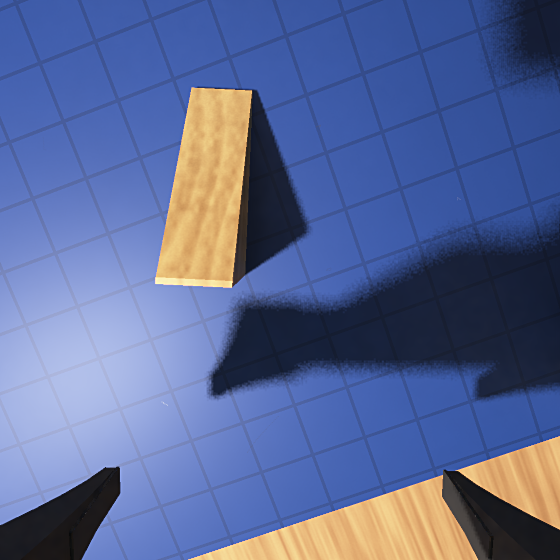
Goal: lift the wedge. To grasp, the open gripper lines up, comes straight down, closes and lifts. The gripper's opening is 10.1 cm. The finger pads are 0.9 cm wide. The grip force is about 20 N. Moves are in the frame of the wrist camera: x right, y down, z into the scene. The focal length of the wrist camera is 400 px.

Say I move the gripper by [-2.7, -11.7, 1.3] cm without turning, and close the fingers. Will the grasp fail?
Yes
